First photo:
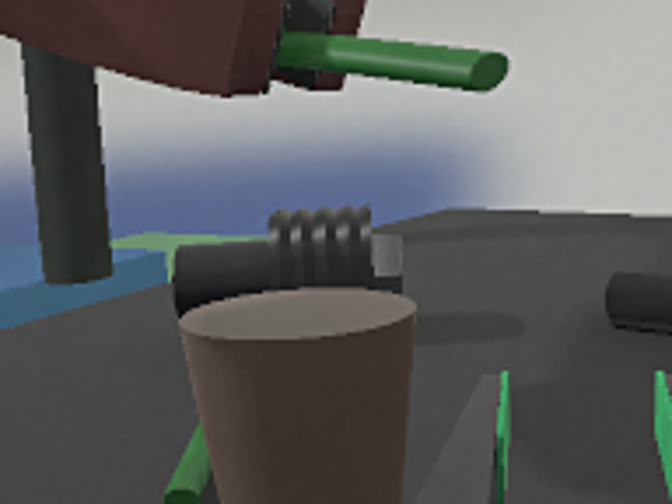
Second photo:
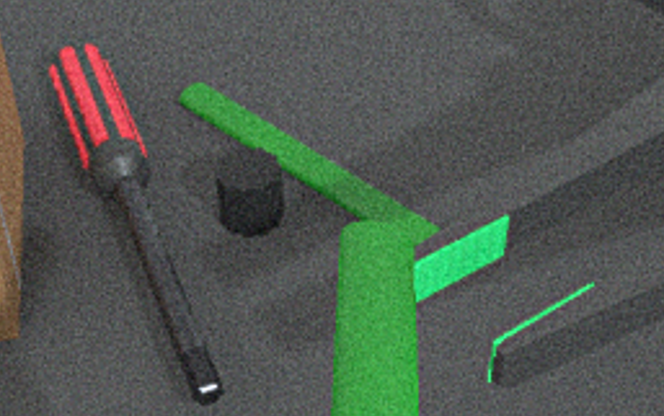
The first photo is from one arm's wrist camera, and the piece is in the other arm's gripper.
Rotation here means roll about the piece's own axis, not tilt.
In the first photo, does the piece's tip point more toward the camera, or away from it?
Toward

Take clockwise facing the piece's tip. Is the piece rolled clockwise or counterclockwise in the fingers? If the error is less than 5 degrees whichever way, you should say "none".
Counterclockwise

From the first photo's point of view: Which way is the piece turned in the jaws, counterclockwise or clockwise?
Counterclockwise

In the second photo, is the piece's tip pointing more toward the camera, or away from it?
Away

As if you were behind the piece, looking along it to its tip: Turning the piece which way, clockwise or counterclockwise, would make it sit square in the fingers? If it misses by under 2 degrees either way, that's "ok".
Counterclockwise
